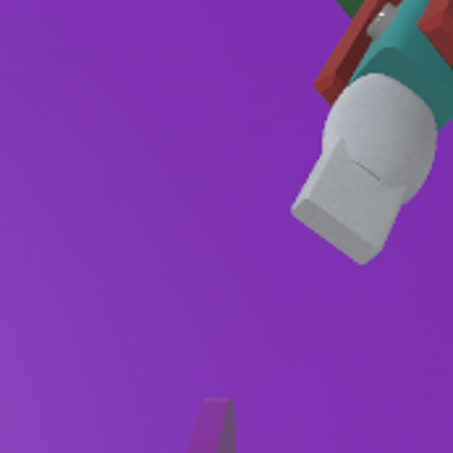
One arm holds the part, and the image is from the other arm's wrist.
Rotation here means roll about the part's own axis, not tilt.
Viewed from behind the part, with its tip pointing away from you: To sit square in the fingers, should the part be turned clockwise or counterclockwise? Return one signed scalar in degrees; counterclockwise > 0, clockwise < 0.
16
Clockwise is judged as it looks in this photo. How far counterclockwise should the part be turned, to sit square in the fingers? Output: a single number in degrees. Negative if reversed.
-16
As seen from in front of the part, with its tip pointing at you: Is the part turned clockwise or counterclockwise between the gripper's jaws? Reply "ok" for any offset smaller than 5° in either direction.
counterclockwise
